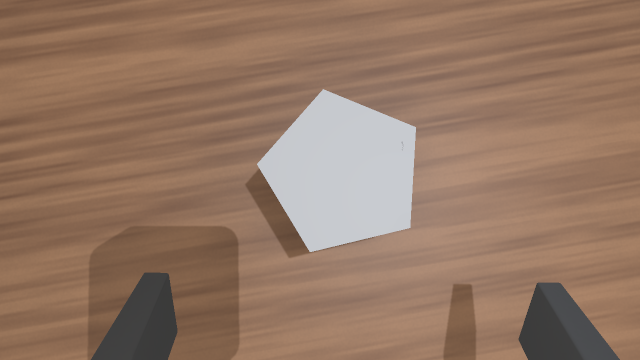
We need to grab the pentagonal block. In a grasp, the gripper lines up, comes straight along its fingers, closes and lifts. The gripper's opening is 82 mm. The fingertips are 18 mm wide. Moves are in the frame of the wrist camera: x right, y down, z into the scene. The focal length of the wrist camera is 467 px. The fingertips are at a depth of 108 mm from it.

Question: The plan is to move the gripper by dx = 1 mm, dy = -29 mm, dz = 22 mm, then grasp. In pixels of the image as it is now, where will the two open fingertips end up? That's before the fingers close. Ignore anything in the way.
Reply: (203, 179) and (497, 187)

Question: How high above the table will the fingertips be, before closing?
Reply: 20 mm

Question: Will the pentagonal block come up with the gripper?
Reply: Yes
